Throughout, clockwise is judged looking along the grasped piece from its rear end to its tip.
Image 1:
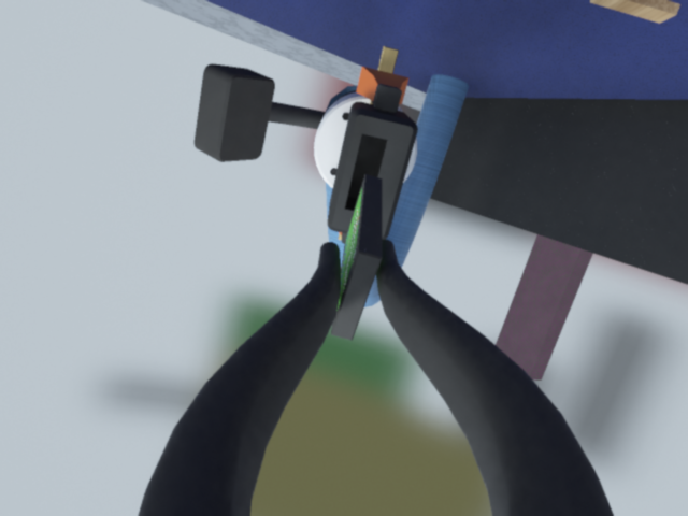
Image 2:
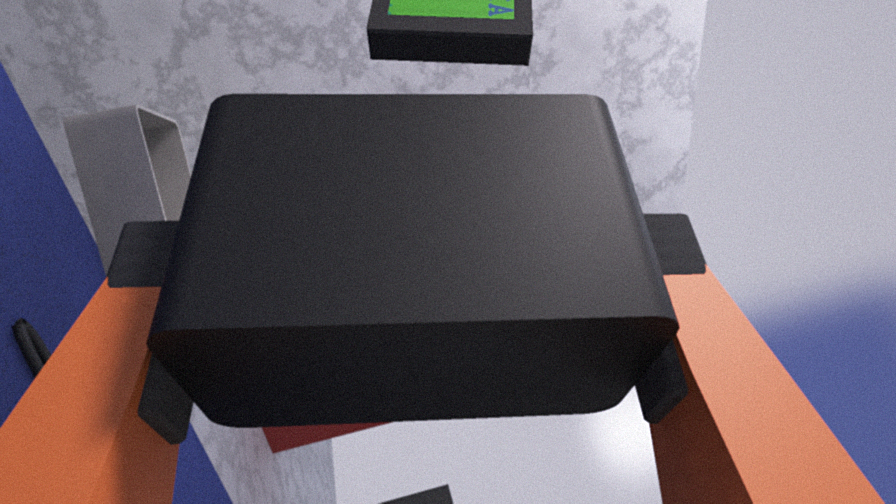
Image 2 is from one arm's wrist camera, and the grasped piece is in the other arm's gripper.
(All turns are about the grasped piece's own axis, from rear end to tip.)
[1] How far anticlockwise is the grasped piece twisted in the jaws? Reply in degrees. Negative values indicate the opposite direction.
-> -18
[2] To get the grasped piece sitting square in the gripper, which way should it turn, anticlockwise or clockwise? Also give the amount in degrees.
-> 18° anticlockwise
